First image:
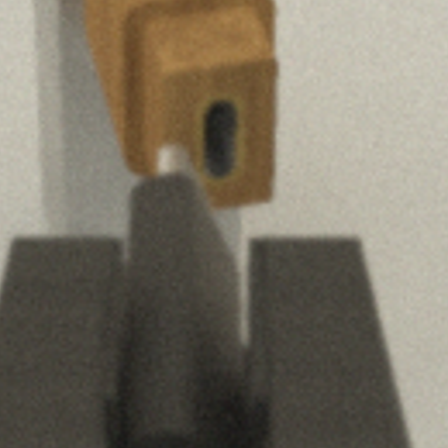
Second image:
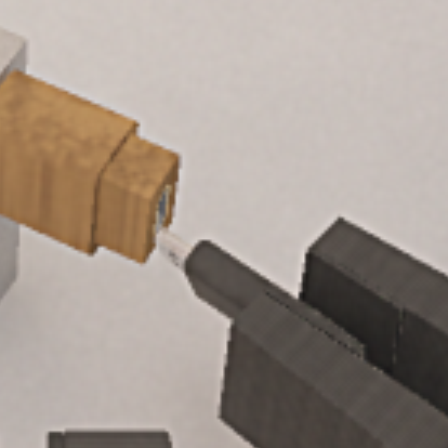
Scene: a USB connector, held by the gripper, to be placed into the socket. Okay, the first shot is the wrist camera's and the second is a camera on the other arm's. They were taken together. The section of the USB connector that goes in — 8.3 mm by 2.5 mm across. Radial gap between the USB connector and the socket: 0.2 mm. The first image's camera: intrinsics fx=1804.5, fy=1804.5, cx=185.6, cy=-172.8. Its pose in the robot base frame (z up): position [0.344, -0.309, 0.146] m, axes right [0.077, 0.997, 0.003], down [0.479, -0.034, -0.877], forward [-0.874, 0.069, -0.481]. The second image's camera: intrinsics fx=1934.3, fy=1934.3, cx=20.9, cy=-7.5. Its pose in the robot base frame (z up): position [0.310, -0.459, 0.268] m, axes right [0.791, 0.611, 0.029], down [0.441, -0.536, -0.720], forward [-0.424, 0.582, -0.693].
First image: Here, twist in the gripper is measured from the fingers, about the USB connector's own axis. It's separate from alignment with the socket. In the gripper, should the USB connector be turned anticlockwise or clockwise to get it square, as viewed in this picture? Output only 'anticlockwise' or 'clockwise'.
clockwise

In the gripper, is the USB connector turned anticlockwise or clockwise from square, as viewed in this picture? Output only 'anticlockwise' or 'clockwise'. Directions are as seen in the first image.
anticlockwise

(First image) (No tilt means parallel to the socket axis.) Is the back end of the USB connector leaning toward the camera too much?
Yes

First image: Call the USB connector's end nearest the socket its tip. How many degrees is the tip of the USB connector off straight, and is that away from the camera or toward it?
5.2°, away from the camera

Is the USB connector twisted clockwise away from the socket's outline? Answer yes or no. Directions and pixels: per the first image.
No

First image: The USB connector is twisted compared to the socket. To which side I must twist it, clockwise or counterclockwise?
Clockwise

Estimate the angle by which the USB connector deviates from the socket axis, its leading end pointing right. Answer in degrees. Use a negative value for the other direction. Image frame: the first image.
11.7

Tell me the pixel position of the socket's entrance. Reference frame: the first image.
(220, 139)

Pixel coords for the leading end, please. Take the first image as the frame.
(186, 180)

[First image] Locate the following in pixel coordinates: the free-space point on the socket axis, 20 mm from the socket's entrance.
(280, 298)

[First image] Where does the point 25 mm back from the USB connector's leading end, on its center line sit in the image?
(186, 391)

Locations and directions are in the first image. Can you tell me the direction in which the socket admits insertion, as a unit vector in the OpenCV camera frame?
[-0.22, -0.47, 0.86]

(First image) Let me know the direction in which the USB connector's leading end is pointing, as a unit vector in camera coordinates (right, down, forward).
[0.00, -0.45, 0.89]

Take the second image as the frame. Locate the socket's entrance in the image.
(161, 210)

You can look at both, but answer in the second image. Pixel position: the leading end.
(162, 241)

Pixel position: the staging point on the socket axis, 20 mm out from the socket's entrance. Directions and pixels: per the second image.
(285, 265)

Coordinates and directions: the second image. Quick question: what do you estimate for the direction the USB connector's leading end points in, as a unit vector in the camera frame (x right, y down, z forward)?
[-0.74, -0.46, 0.49]

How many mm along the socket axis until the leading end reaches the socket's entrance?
2 mm

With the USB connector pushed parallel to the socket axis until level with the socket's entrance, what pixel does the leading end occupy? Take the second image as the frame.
(150, 236)

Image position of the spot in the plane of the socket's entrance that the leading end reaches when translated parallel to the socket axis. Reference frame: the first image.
(180, 165)

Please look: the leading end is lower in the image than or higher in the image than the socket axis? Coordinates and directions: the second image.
Lower

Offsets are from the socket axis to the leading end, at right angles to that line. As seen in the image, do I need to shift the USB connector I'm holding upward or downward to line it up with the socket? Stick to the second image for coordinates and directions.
upward

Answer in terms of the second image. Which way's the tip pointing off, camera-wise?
Away from the camera.

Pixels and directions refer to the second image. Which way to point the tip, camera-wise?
Toward the camera.
